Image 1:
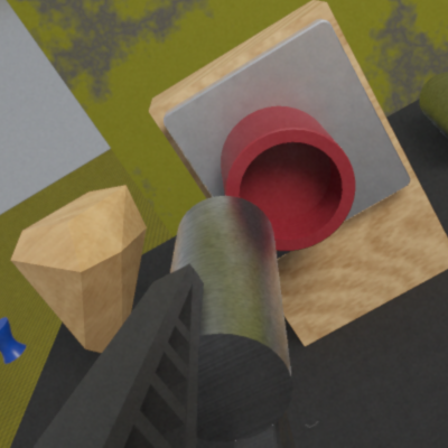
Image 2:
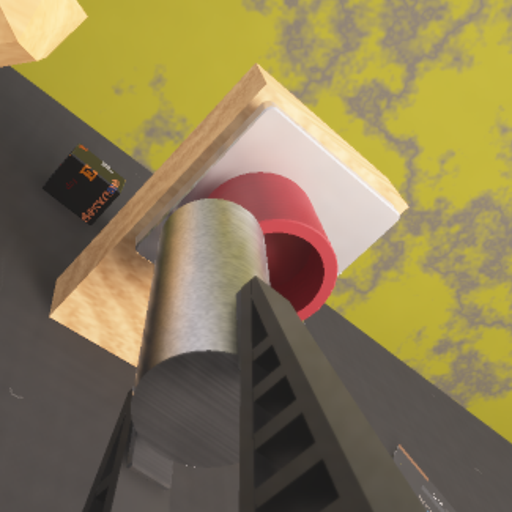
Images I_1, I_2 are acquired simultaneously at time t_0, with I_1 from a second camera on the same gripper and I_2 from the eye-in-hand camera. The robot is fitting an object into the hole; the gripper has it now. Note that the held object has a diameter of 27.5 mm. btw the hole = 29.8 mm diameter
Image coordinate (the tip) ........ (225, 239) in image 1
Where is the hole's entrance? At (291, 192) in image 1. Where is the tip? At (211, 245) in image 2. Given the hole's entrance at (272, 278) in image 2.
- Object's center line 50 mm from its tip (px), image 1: (222, 361)
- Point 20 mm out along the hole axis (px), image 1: (303, 219)
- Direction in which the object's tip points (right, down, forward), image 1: [-0.01, -0.41, 0.91]
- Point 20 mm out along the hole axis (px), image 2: (286, 324)
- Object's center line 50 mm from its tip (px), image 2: (208, 380)
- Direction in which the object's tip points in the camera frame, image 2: [-0.01, -0.41, 0.91]
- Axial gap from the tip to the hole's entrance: 4.5 mm
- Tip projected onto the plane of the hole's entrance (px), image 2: (210, 236)
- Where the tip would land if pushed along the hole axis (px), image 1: (224, 232)
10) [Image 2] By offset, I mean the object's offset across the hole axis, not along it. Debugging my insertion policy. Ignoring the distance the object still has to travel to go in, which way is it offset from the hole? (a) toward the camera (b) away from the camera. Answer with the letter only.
a
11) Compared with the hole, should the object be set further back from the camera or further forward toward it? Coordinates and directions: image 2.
Further back
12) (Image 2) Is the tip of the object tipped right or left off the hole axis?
Right
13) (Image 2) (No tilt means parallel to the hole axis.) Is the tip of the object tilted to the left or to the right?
The tip is tilted to the right.
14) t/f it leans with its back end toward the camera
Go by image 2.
true
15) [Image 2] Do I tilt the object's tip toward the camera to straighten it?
Yes.
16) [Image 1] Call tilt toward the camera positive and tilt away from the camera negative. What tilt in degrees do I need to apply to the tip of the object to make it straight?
-4°
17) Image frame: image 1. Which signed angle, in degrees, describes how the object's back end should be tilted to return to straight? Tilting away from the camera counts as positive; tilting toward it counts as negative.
-4°
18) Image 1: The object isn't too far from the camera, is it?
Yes, it is.
